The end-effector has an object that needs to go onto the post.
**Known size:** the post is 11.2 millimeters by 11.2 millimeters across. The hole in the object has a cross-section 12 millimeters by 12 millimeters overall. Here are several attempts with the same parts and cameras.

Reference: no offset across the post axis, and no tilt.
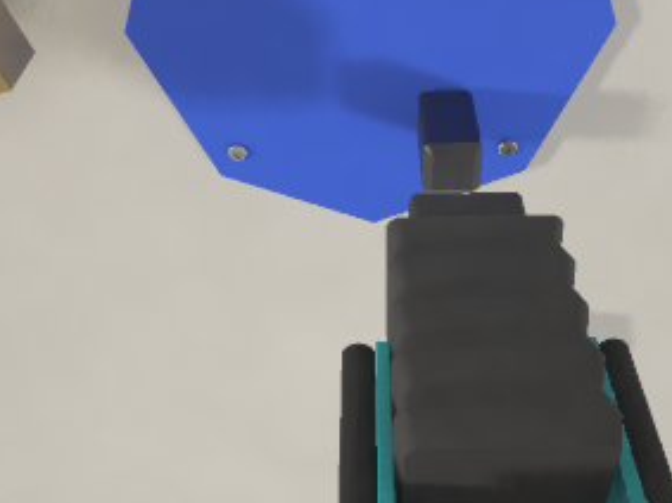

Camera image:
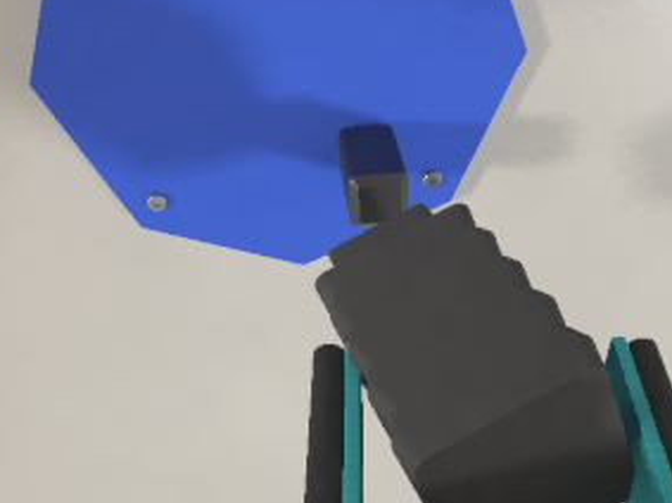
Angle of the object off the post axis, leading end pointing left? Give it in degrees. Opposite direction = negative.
11
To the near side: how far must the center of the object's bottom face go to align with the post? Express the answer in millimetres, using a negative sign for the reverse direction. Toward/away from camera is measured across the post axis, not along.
3.0
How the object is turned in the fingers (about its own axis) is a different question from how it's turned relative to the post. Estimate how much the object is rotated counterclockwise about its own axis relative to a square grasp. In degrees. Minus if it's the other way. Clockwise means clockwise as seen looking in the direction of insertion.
21
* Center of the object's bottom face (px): (393, 266)

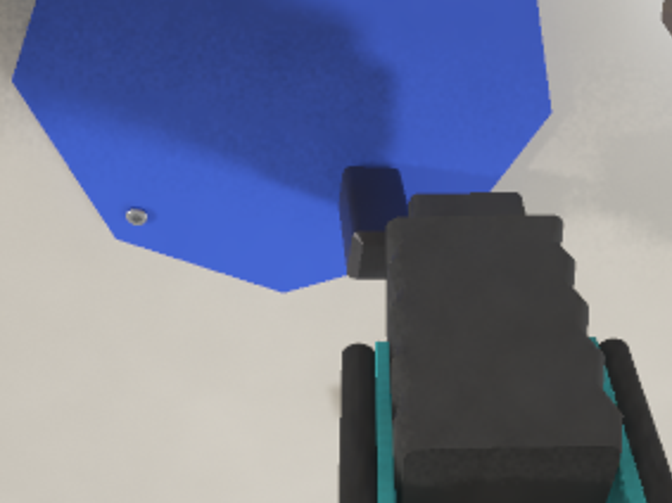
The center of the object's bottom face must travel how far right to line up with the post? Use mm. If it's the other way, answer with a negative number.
-14.5
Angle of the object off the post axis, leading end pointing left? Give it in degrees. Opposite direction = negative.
-6
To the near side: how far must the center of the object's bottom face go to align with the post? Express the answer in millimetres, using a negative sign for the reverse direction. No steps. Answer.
-2.6
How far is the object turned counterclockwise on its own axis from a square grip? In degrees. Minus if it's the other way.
0
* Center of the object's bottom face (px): (462, 235)

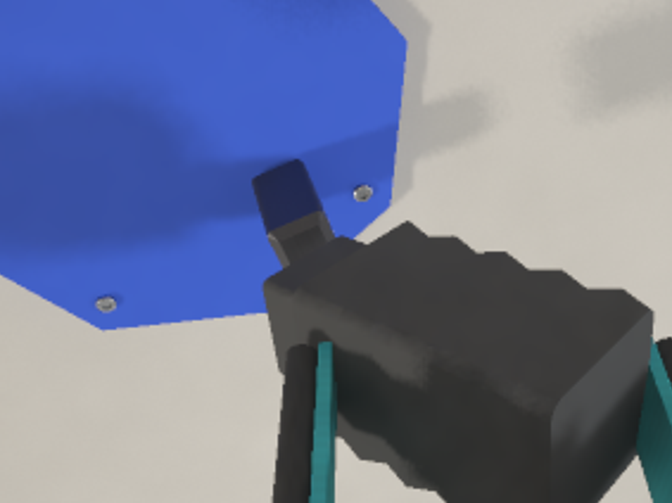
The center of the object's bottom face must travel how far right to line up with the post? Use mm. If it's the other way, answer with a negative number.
2.2
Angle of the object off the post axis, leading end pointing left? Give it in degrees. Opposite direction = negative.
34
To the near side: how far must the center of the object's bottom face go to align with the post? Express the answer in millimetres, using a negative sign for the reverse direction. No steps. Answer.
-0.6
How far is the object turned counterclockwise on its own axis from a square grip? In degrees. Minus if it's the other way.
7
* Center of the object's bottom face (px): (311, 303)

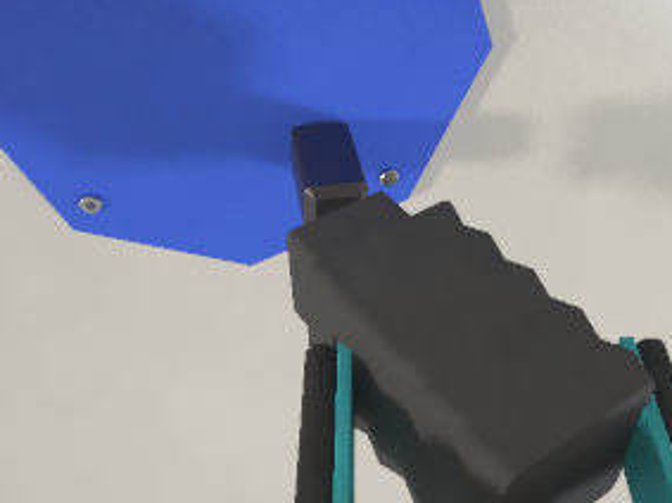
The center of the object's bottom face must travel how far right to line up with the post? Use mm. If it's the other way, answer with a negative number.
1.6
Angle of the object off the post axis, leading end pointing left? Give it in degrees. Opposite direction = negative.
23
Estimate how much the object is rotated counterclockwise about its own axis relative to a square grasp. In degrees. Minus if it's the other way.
-1
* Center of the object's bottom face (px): (337, 252)
